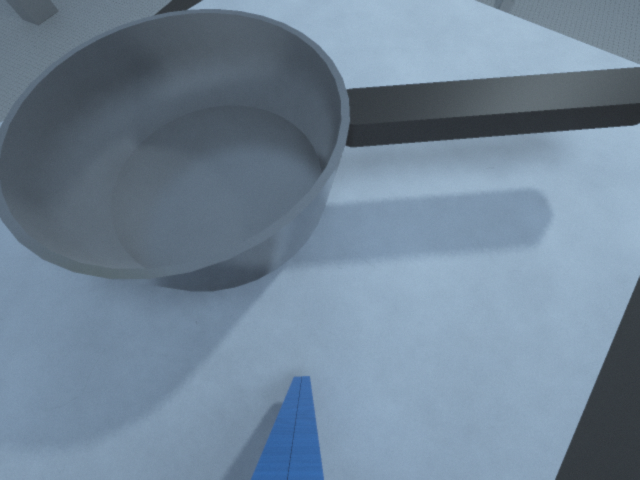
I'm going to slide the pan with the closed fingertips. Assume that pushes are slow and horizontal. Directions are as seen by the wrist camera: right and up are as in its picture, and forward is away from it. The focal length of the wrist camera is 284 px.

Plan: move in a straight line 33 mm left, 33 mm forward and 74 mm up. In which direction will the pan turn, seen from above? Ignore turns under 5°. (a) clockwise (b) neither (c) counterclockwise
b
